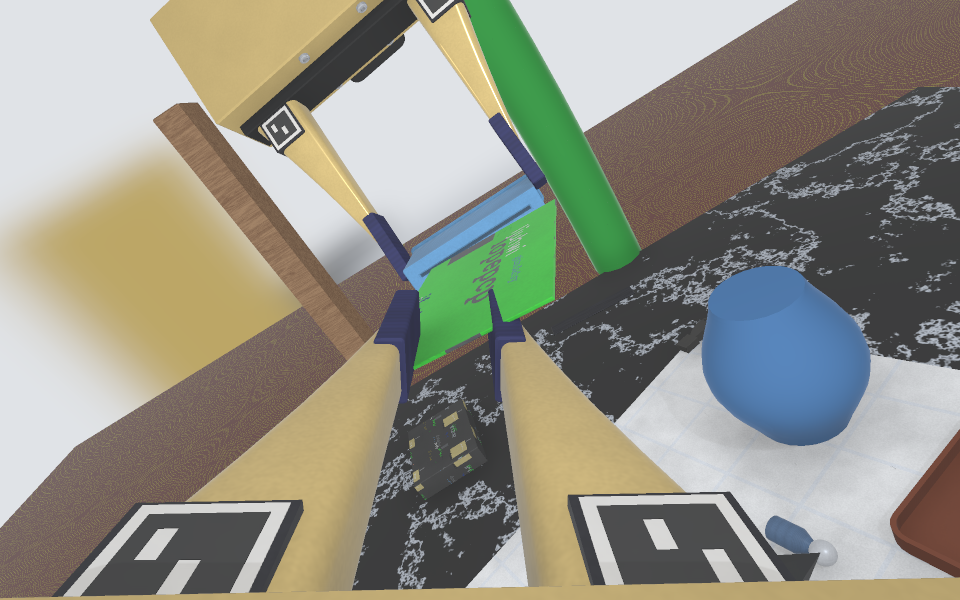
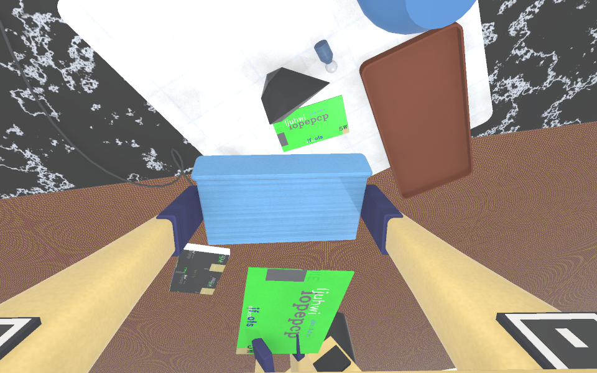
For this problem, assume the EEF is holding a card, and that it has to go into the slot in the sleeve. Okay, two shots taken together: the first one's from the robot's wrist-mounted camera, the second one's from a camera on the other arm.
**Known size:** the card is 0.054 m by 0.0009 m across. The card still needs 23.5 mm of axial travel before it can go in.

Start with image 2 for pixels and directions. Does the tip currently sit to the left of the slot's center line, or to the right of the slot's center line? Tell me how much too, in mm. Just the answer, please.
10 mm right

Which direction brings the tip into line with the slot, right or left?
left

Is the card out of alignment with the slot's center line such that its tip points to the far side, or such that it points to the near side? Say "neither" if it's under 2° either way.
neither

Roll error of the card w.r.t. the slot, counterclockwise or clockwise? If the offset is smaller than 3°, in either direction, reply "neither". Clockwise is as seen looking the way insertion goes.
neither

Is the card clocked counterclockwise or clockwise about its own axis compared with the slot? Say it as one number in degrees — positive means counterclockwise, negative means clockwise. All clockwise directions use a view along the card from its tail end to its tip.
-1.0

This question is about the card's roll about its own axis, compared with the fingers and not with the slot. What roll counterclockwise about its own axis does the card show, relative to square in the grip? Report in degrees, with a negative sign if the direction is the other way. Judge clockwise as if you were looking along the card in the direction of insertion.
32.3

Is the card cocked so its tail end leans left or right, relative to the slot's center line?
left

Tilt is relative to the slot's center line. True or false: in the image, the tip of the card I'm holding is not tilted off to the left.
True

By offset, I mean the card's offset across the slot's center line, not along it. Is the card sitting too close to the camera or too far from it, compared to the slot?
Too close

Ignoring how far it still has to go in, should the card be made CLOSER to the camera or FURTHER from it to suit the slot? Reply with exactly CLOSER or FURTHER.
FURTHER
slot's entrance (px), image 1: (474, 242)
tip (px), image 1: (491, 236)
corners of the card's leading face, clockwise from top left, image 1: (434, 267), (551, 200), (553, 202), (436, 269)
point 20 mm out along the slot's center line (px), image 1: (472, 254)
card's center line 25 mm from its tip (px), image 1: (482, 259)
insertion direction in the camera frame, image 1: [0.02, -0.33, 0.95]
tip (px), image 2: (302, 269)
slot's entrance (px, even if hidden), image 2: (282, 232)
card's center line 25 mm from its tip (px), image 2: (294, 298)
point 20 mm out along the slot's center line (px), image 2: (282, 261)
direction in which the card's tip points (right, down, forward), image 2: [0.18, -0.79, -0.59]
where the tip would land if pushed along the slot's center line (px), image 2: (305, 236)
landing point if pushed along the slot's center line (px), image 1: (491, 224)

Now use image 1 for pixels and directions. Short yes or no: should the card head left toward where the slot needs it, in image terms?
Yes
